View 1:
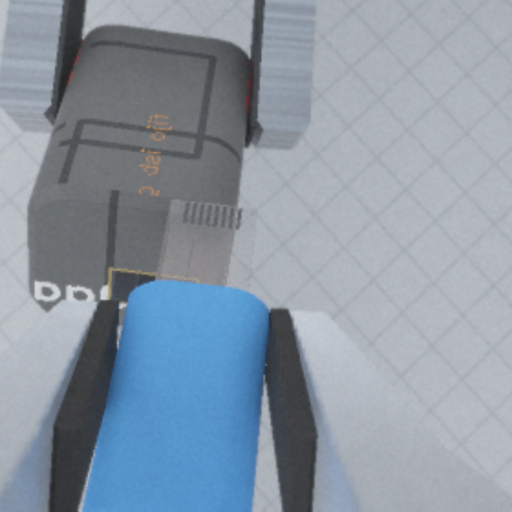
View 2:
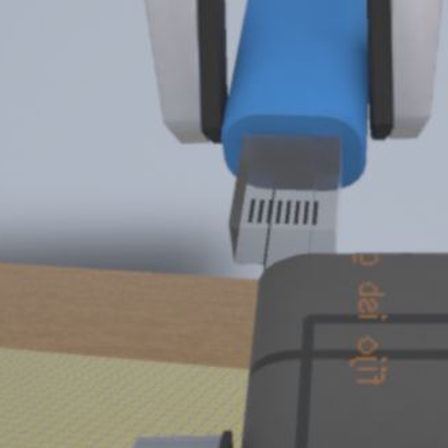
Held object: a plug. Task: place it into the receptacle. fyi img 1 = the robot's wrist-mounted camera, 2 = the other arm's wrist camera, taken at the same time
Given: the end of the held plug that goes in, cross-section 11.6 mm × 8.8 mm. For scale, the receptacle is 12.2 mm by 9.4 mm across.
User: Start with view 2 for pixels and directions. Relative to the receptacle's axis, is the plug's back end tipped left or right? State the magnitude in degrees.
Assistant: right, 1°

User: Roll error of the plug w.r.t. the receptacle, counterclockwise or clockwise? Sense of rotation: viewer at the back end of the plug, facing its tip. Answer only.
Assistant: counterclockwise

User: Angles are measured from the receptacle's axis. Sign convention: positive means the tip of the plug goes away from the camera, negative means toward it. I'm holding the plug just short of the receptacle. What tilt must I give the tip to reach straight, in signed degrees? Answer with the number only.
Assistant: 3

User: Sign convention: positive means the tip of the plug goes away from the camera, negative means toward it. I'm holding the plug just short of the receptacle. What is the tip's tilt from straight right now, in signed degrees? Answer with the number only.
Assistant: -3

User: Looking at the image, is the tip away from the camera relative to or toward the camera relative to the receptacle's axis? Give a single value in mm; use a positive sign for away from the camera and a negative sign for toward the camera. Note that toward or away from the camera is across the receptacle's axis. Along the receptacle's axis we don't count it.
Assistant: -16.9

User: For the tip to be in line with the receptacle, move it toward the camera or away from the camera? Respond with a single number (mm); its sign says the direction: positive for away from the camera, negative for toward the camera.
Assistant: 16.9

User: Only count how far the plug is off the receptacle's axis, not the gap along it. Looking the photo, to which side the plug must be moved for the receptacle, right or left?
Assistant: Right
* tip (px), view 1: (213, 218)
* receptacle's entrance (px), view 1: (152, 290)
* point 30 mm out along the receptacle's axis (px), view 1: (116, 488)
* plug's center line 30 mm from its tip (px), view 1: (181, 426)
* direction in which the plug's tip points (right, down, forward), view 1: [0.06, -0.66, 0.75]
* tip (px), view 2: (283, 247)
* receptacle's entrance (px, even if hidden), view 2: (353, 337)
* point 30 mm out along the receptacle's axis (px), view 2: (358, 163)
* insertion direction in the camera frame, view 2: [-0.03, 0.82, -0.58]
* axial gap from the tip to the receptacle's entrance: 0.5 mm
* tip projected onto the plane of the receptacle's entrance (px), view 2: (282, 250)
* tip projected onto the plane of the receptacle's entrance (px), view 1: (213, 215)

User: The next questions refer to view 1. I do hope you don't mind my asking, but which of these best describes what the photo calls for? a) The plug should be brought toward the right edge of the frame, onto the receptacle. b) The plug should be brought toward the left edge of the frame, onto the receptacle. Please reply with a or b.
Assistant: b
